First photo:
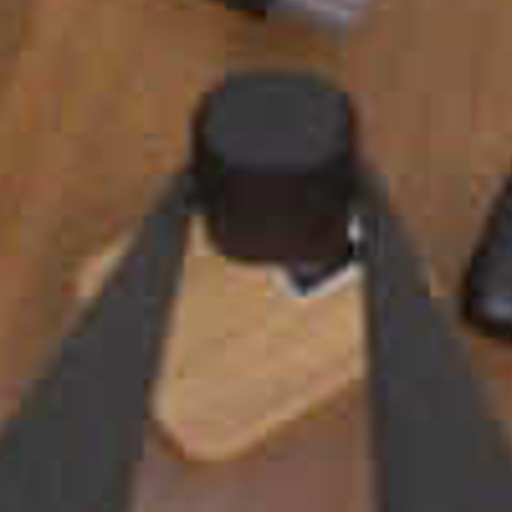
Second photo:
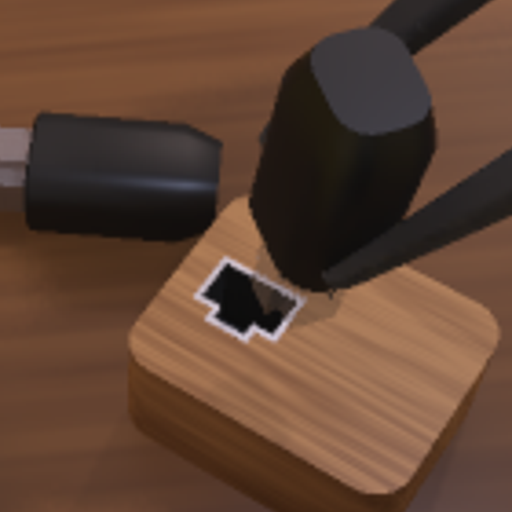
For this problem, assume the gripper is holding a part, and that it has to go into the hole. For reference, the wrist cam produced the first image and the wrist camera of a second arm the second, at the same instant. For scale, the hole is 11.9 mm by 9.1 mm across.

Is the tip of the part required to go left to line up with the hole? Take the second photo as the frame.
Yes
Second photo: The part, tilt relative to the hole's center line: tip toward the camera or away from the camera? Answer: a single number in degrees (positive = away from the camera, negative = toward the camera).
3
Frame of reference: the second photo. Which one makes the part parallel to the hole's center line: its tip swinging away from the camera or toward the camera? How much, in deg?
Toward, 3 degrees
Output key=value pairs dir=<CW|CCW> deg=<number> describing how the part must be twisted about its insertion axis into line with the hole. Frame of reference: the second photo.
dir=CCW deg=36
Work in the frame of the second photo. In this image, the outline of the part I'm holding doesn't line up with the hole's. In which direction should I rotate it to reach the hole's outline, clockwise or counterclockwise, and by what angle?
Counterclockwise, 36°.
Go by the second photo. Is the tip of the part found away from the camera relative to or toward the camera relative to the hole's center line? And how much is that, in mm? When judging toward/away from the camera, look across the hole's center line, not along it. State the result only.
Toward, 4.8 mm
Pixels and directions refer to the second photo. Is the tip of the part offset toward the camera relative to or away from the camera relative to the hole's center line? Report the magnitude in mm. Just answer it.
Toward, 4.8 mm
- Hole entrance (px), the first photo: [322, 259]
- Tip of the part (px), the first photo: [278, 247]
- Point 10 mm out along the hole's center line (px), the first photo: [330, 236]
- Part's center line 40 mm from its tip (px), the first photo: [275, 136]
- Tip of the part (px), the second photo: [295, 287]
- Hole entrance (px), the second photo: [249, 298]
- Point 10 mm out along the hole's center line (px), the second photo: [255, 258]
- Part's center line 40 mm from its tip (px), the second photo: [360, 107]
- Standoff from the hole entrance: 11.7 mm
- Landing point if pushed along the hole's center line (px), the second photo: [286, 333]
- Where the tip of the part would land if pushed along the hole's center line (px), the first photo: [272, 274]
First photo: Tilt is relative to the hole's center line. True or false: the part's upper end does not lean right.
true
